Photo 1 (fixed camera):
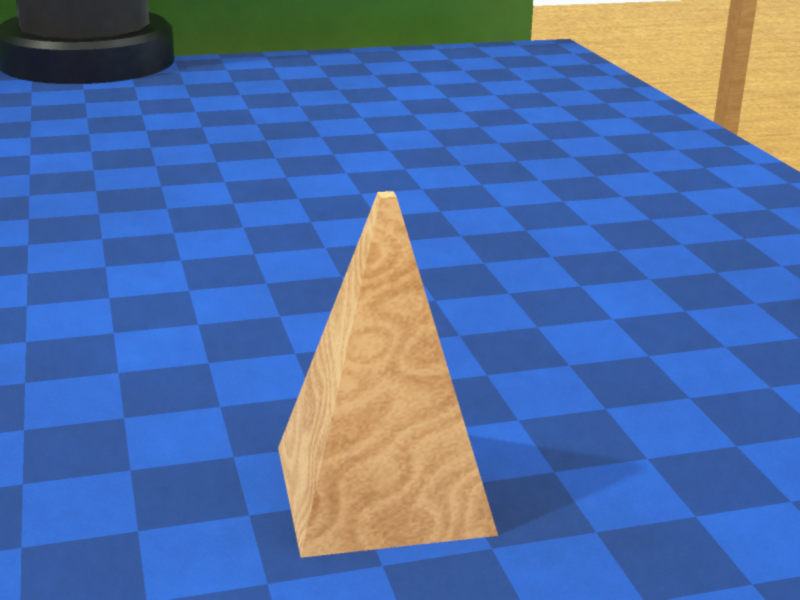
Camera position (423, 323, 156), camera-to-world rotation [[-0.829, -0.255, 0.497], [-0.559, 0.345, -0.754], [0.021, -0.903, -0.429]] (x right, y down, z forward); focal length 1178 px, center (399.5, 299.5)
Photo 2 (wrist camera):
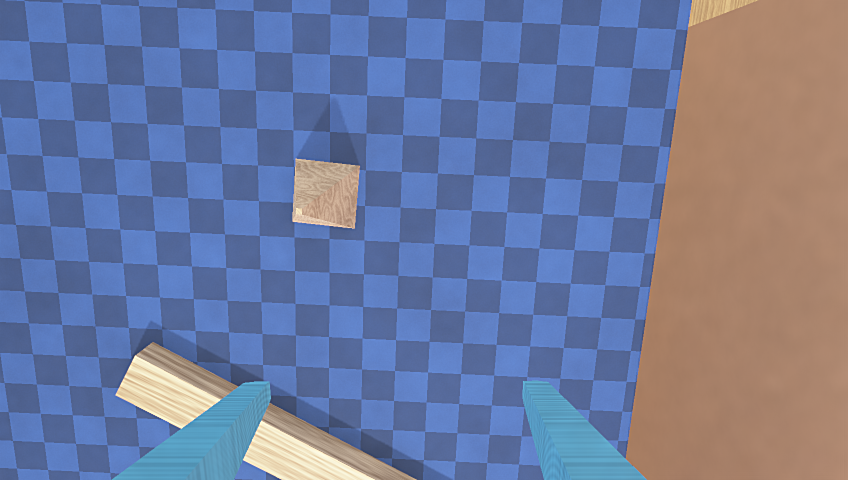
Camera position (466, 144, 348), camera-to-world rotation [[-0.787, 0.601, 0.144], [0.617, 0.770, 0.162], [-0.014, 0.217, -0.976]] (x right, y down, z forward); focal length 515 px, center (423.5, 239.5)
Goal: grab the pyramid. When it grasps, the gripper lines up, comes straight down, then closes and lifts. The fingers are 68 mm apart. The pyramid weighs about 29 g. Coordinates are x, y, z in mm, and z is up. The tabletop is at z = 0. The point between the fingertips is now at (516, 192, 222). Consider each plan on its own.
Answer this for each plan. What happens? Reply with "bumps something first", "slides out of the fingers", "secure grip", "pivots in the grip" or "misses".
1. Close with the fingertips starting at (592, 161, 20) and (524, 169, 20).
misses
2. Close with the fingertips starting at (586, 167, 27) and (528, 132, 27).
secure grip
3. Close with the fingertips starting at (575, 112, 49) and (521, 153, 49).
secure grip
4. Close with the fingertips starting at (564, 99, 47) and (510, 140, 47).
misses
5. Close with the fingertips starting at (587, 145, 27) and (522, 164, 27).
slides out of the fingers
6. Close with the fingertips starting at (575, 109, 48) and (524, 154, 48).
secure grip
